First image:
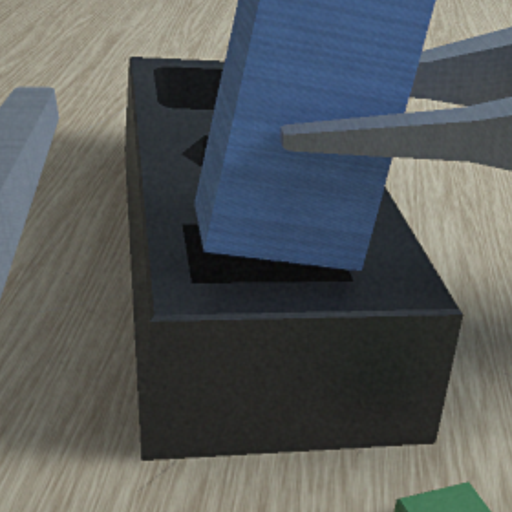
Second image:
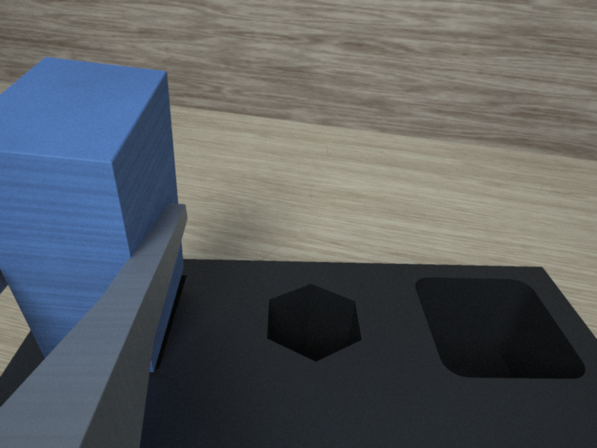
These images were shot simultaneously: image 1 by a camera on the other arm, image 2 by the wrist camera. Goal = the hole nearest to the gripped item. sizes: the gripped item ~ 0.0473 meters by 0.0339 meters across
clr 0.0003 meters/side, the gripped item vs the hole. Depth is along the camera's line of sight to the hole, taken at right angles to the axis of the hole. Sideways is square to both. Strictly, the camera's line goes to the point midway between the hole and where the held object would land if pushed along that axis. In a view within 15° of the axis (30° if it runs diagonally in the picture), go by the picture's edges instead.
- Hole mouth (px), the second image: [128, 315]
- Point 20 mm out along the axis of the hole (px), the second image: [118, 275]
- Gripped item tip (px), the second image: [124, 310]
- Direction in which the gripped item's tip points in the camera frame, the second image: [-0.12, 0.74, 0.66]
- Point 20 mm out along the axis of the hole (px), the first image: [271, 193]
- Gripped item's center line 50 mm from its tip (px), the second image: [98, 206]

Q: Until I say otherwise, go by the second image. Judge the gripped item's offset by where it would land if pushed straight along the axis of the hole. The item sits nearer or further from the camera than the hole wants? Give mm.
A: Nearer, 2.3 mm.

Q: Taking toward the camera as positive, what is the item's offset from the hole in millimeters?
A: 2.3 mm

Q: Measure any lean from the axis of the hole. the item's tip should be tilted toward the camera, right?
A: yes

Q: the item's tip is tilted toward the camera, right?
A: no
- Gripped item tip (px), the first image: [275, 236]
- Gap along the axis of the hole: 5.3 mm
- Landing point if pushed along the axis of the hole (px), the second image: [126, 320]
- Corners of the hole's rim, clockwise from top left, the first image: [182, 224], [328, 224], [353, 281], [191, 283]
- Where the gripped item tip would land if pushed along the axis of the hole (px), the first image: [273, 251]

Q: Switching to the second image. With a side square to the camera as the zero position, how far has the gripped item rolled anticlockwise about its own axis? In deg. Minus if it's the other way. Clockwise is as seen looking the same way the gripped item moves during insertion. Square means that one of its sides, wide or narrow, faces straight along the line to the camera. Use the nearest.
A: -27
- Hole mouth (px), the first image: [265, 251]
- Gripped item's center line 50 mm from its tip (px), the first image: [312, 82]
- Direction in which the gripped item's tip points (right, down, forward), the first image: [-0.23, 0.93, 0.28]
